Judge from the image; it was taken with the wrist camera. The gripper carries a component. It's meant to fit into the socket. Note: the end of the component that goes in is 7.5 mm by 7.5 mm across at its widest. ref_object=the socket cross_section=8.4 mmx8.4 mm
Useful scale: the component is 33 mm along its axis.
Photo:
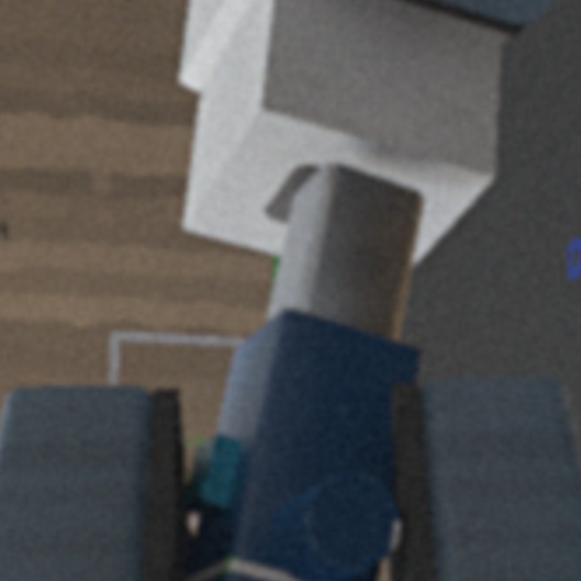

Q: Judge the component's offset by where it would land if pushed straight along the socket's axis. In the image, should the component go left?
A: Yes
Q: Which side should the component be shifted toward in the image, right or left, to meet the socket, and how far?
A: Left, 1.8 mm
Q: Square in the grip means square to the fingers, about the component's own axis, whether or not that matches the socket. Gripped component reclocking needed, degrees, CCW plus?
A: +19.6°
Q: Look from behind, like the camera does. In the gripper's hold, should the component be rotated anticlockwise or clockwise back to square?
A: It should be rotated anticlockwise by 19.6 degrees.
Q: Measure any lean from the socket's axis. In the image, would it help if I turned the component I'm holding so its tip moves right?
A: No
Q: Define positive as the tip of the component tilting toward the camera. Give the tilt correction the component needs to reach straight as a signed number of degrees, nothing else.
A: -7.6
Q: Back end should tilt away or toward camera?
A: toward
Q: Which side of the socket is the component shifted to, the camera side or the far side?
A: The camera side, 6.5 mm.
